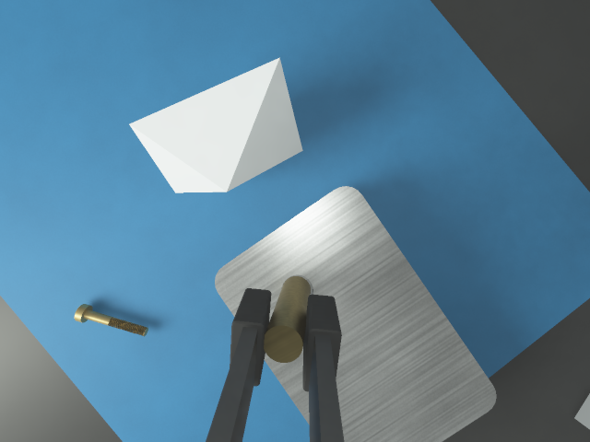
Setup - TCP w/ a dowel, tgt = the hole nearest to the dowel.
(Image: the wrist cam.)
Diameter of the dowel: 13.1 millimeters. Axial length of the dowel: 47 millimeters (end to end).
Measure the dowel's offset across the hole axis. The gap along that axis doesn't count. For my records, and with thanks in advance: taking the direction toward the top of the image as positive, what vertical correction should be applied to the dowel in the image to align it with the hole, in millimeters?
-1.1 mm
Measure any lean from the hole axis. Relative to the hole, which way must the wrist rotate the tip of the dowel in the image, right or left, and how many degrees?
Left, 5 degrees
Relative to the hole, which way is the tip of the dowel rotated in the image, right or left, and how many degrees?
Right, 5 degrees
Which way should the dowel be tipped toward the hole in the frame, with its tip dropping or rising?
dropping
